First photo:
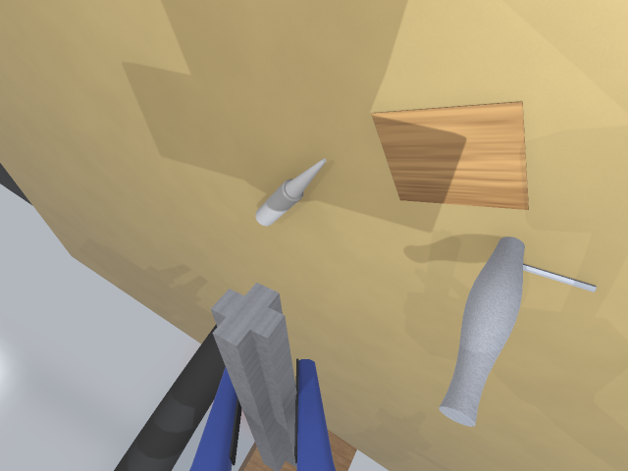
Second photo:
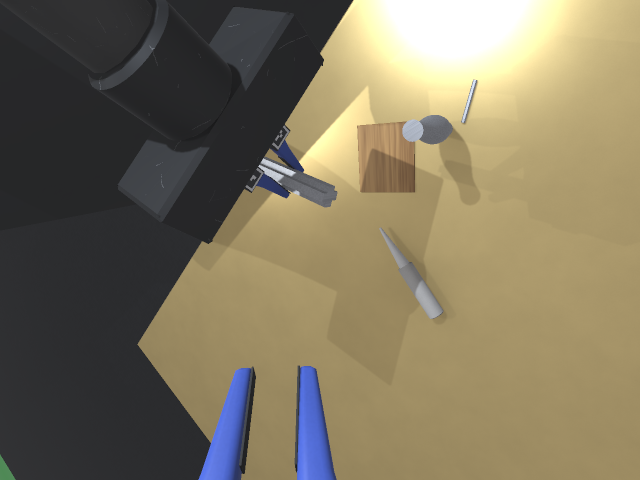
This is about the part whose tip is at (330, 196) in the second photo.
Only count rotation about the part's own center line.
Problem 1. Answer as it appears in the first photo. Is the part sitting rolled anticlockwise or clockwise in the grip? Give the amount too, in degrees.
clockwise, 31 degrees
